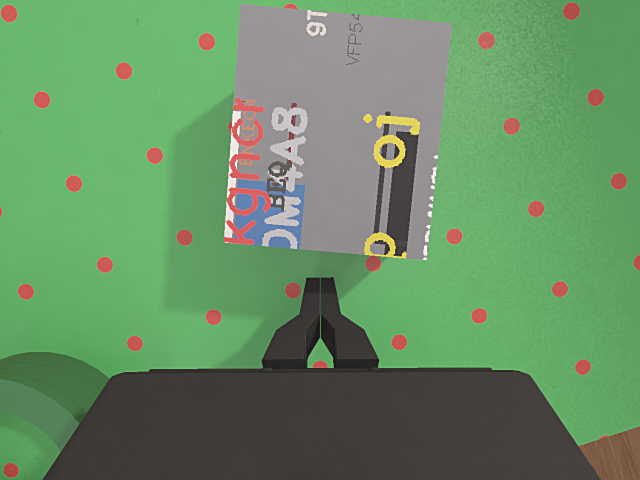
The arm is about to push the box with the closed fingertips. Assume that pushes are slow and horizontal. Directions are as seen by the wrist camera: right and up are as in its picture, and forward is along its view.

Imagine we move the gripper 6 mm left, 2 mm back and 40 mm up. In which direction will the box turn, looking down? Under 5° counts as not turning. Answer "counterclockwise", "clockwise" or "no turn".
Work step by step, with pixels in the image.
The push goes from (320, 289) to (306, 207).
In the image, it goes mostly up.
The center of mass is at (332, 150). Projected to the push's height, it's at (331, 158).
The push's line passes left of the center of mass.
Pushing up, left of the center of mass, turns it clockwise.
Answer: clockwise

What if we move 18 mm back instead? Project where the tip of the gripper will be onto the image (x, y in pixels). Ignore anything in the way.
(320, 297)
